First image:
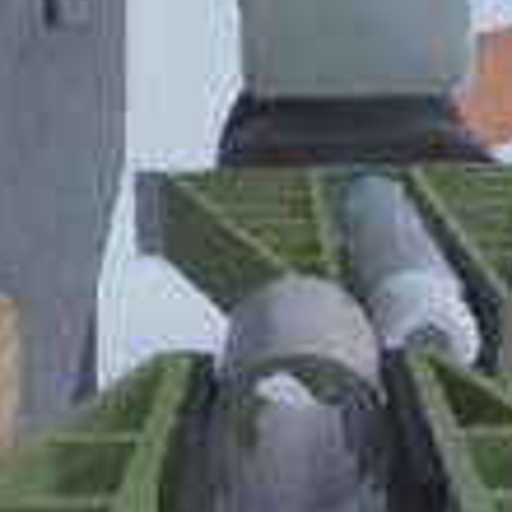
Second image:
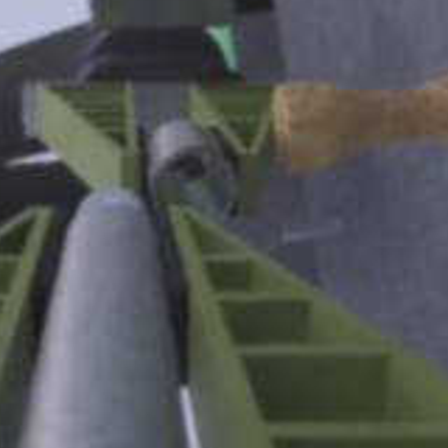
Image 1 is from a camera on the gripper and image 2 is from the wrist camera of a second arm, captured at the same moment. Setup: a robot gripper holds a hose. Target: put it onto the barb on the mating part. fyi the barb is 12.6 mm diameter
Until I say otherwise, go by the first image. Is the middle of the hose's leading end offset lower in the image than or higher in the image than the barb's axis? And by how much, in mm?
higher, 2.5 mm
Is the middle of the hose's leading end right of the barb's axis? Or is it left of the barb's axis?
left
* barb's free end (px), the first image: (427, 350)
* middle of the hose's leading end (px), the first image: (298, 348)
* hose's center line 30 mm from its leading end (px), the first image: (299, 431)
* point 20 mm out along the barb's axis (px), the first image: (446, 398)
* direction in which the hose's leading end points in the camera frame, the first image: [0.01, -0.26, 0.97]
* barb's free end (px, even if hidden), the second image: (113, 217)
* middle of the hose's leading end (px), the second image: (195, 189)
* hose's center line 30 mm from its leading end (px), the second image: (183, 159)
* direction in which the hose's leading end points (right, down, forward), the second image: [-0.01, 0.26, -0.96]
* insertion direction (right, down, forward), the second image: [-0.01, 0.26, -0.96]
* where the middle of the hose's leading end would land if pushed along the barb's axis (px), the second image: (200, 201)
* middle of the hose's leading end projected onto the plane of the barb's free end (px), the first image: (297, 328)
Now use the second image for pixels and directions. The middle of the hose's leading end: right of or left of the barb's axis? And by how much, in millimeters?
right, 15.0 mm
